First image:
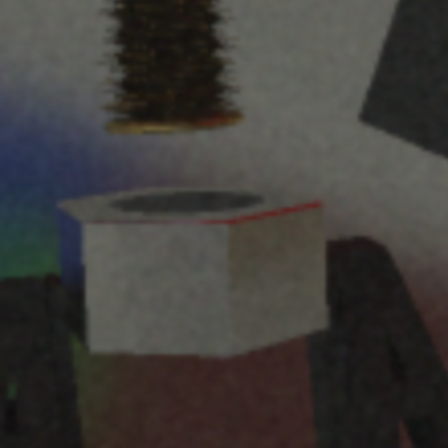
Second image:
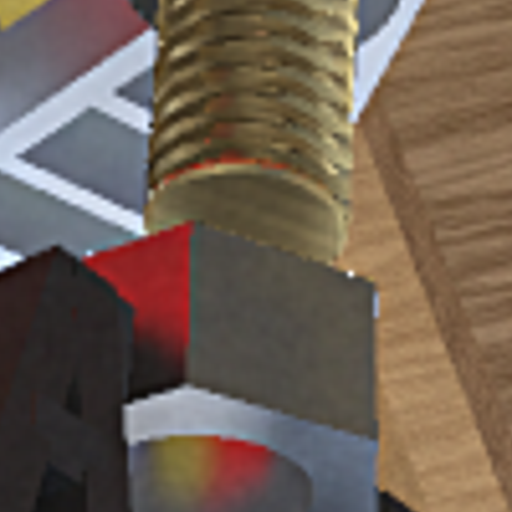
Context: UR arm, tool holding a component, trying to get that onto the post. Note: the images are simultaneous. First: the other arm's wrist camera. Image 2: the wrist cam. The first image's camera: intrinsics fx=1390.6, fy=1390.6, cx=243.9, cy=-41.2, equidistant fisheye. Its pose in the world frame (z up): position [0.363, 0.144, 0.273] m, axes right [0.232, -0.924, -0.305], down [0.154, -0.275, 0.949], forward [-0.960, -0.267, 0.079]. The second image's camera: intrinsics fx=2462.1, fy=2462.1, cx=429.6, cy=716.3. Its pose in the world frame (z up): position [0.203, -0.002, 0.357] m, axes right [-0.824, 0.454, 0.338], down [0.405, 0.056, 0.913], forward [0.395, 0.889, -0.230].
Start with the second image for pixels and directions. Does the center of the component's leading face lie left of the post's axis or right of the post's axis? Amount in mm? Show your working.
Leading end at (202, 332), post at (246, 232)
Gap along the axis ≈ 5.8 mm
Pushed straight on, it lands at (207, 246)
Its miss has a component of 37.5 px left
Scale that way ≈ 17.75 px/mm
Offset = 37.5 / 17.75 = 2.1 mm
So: 2.1 mm left

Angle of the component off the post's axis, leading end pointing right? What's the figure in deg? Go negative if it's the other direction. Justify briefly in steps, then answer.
Leading end at (202, 332)
10 mm back along its center line: (199, 490)
If it were straight, that would be at (192, 487)
The difference has a component of 6.7 px right
At about 18.56 px/mm, that's 6.7 / 18.56 = 0.4 mm
Its rear end leans asin(0.4 / 10) = 2° that way, so its leading end points left
So: -2
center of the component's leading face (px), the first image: (187, 202)
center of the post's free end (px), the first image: (174, 127)
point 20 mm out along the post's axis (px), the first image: (194, 364)
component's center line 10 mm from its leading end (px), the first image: (191, 323)
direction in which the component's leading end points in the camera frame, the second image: [-0.02, -0.92, 0.40]
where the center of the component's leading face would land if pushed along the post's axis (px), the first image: (181, 129)
